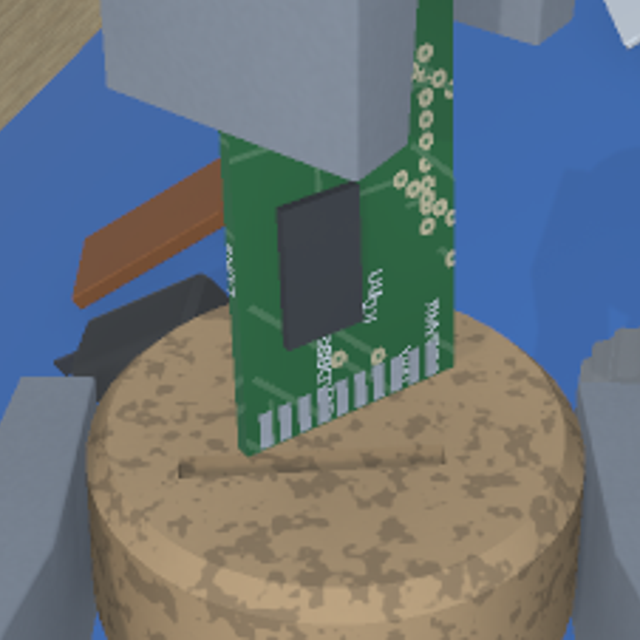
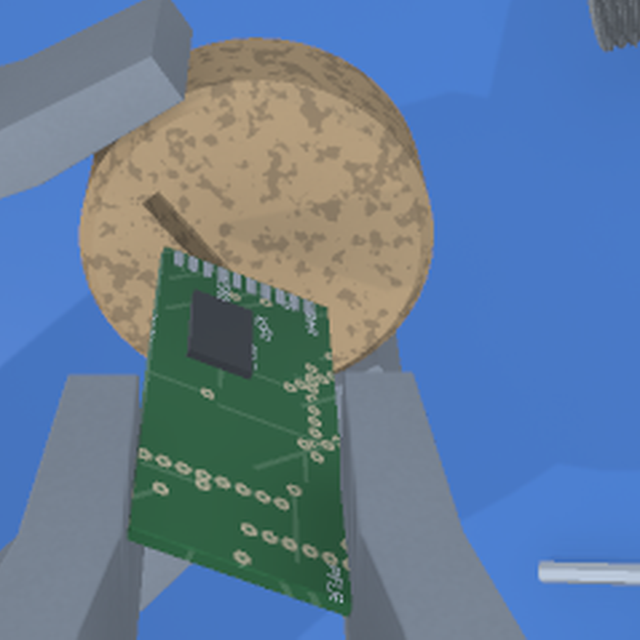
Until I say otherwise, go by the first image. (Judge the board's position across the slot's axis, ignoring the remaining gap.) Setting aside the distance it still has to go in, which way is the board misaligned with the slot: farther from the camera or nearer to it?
Farther
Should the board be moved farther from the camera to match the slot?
No
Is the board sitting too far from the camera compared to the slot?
Yes
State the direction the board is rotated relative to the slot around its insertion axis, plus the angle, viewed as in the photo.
counterclockwise, 28°
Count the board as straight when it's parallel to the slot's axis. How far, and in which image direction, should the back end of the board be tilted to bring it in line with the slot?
2° to the right
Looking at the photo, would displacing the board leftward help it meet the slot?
Yes
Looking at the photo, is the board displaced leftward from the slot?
No
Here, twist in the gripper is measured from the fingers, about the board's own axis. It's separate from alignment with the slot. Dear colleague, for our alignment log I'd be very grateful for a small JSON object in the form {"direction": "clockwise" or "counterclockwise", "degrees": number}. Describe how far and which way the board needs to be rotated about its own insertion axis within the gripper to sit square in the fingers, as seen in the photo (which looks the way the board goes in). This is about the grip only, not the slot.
{"direction": "counterclockwise", "degrees": 23}
